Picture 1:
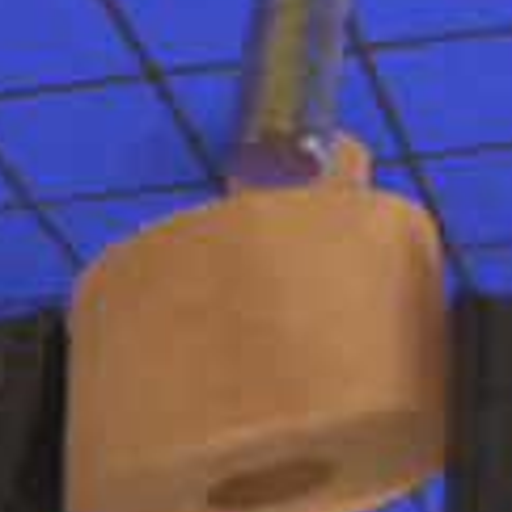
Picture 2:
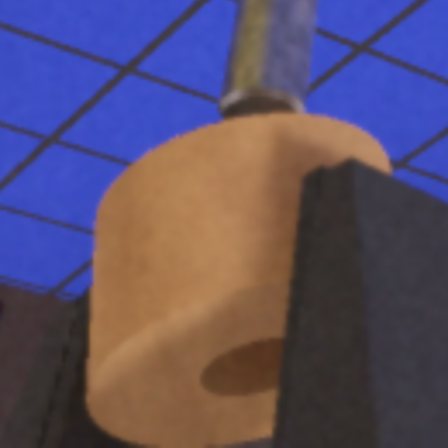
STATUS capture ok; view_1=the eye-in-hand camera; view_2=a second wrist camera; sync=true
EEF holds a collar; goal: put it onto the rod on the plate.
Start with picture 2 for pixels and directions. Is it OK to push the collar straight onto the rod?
No. Swing the collar's tail end 11° left and 5° farther from the camera, pivoting on its leading end. Then slide it straight on.
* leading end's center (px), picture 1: (259, 264)
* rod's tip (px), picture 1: (274, 165)
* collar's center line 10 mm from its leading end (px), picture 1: (270, 460)
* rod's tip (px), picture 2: (260, 116)
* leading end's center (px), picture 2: (247, 197)
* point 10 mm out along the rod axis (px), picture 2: (239, 258)
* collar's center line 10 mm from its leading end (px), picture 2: (256, 348)
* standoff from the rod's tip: 6.0 mm
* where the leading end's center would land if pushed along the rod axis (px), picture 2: (260, 116)
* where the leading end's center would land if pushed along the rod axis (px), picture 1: (273, 165)
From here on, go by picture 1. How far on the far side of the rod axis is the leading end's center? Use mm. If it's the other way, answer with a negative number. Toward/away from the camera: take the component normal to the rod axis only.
0.0
